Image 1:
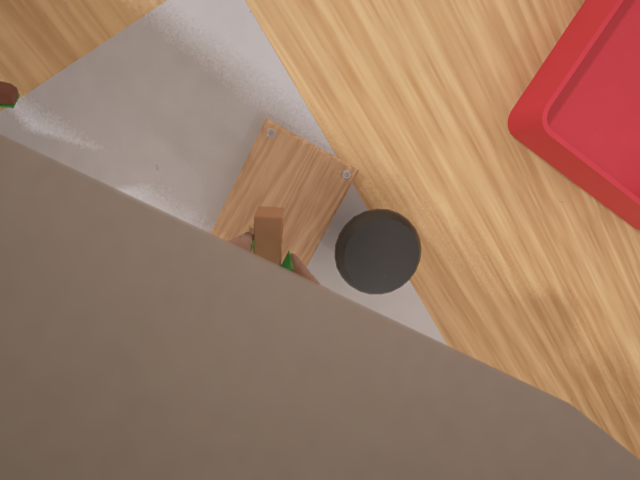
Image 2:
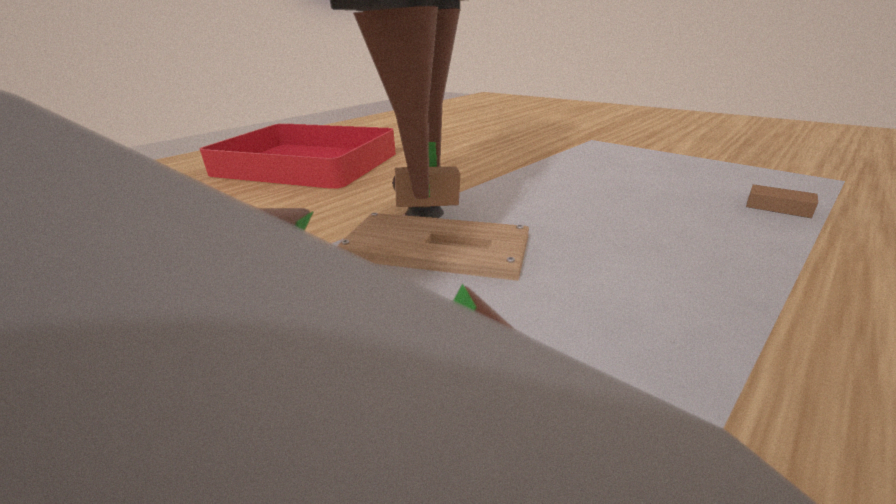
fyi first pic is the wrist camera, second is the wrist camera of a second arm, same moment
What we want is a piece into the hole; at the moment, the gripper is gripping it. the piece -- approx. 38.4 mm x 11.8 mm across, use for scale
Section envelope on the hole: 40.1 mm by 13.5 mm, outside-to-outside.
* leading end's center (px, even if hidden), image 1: [269, 245]
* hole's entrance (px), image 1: [245, 265]
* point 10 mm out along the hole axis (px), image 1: [243, 271]
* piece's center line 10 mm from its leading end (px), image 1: [268, 252]
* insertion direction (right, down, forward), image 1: [-0.11, -0.23, 0.97]
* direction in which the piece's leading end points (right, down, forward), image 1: [-0.07, -0.29, 0.95]
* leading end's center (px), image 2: [426, 202]
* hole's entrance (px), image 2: [457, 239]
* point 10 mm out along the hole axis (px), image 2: [457, 225]
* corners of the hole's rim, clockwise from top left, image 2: [430, 232], [491, 238], [487, 248], [424, 241]
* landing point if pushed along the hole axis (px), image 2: [428, 233]
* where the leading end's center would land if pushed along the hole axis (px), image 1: [270, 236]

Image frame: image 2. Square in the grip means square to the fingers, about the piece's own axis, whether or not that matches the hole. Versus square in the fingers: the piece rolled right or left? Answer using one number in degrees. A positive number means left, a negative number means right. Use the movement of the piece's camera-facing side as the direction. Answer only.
-24

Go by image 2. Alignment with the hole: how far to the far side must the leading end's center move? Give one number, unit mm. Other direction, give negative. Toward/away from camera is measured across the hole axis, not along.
-10.6

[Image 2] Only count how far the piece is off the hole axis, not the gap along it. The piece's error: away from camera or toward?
Away from the camera.

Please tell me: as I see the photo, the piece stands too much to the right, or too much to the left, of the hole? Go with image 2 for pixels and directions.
Too much to the left

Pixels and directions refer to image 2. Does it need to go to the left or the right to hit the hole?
right

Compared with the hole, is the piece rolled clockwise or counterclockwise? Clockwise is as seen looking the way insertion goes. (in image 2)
counterclockwise

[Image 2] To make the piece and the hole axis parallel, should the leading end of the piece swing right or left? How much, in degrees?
4 degrees right

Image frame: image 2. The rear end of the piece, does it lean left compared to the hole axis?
no

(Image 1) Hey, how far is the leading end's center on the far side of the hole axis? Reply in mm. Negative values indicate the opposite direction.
-18.8

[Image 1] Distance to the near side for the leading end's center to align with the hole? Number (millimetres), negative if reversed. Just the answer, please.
-18.8
